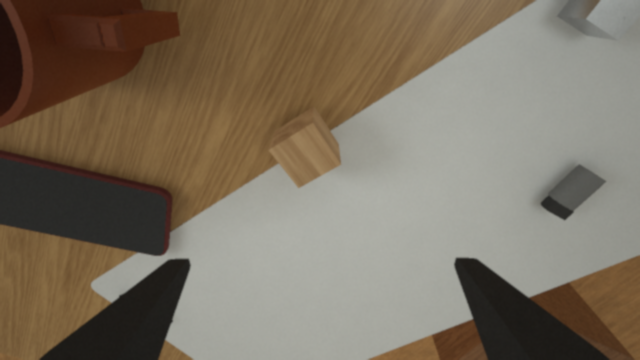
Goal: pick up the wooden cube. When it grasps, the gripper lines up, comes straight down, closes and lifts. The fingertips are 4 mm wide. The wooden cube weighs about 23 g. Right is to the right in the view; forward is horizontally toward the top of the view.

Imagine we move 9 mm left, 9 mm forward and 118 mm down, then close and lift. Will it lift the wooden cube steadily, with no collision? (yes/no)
no

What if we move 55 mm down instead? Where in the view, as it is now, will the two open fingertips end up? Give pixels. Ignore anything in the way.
(227, 185) and (416, 184)

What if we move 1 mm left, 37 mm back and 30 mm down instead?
(223, 274) and (416, 273)
